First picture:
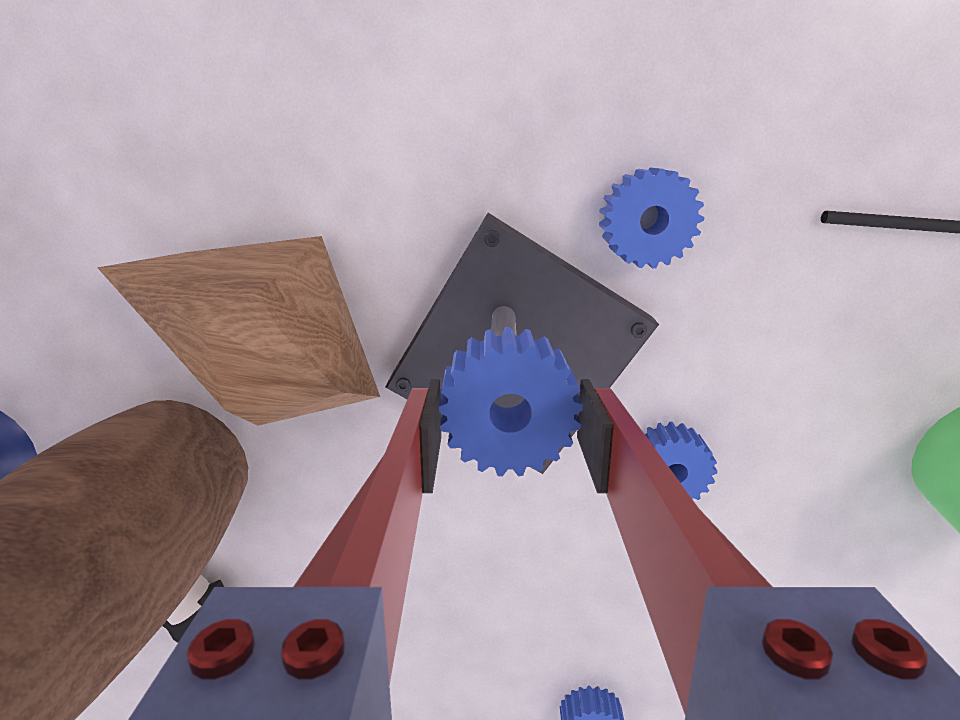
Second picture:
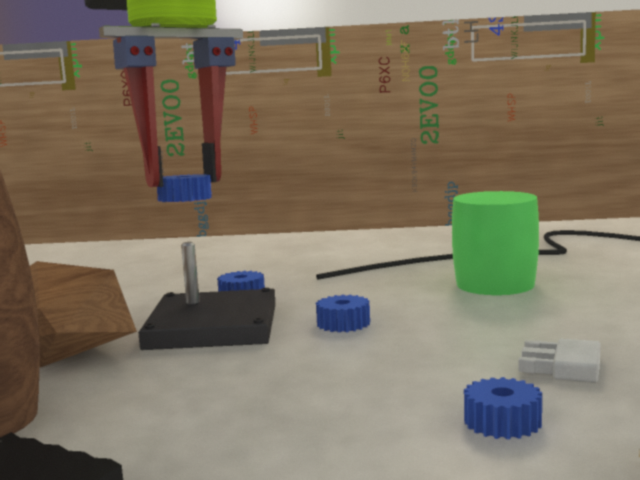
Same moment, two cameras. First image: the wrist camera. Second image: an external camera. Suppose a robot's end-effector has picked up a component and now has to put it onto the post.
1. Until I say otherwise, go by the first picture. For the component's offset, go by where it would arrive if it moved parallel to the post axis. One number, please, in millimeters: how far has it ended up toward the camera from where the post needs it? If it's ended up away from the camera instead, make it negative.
+1 mm
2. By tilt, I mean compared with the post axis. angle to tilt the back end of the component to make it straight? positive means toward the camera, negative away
-2.5°
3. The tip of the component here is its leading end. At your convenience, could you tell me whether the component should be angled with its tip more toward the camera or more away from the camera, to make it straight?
Toward
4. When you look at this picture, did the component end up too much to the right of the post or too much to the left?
right
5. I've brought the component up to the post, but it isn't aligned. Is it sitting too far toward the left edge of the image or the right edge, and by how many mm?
The right edge, 1 mm
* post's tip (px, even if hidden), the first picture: [503, 355]
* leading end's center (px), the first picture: [507, 390]
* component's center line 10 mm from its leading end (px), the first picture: [509, 406]
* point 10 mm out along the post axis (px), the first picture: [503, 368]
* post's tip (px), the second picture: [187, 242]
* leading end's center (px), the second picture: [184, 199]
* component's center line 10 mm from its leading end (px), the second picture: [183, 182]
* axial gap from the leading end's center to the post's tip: 27 mm
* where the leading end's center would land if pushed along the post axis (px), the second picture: [188, 242]
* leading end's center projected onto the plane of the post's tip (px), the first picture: [507, 351]
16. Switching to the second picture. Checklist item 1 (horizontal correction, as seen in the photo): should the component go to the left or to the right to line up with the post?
Left
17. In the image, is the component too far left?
No
